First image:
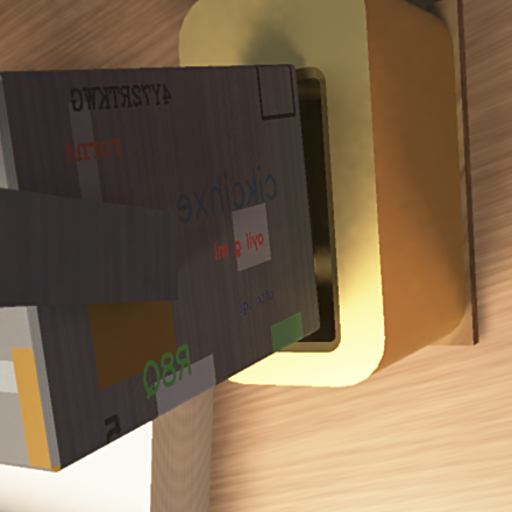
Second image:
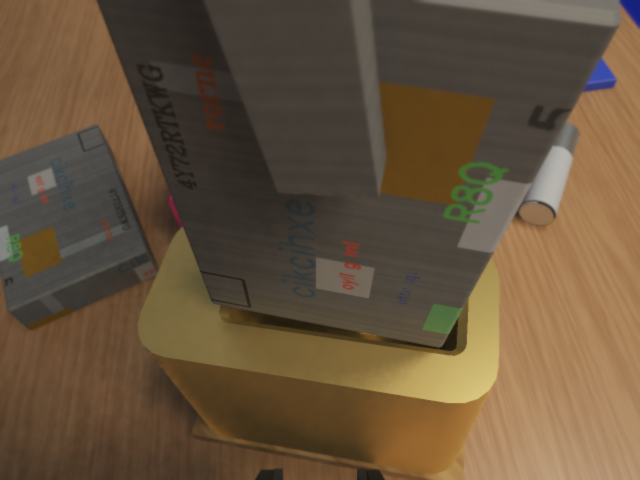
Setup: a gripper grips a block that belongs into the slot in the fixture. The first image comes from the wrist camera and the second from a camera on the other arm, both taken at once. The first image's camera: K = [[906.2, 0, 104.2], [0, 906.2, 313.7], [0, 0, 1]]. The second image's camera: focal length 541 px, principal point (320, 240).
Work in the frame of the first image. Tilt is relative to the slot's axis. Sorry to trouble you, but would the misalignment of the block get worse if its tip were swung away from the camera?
No
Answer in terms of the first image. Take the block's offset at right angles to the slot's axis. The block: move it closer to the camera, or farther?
Closer
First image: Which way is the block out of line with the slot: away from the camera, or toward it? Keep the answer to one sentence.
It is out of line away from the camera.
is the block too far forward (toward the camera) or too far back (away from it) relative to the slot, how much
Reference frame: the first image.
too far back, 1.1 mm
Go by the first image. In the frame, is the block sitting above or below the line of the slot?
Above
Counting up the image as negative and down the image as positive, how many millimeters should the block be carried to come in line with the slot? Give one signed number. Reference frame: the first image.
+2.7 mm
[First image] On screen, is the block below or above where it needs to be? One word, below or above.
above
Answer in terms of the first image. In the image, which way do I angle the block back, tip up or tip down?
Tip down
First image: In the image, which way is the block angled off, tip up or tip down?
Tip up
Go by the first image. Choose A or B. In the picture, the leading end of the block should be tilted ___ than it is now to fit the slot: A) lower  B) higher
A
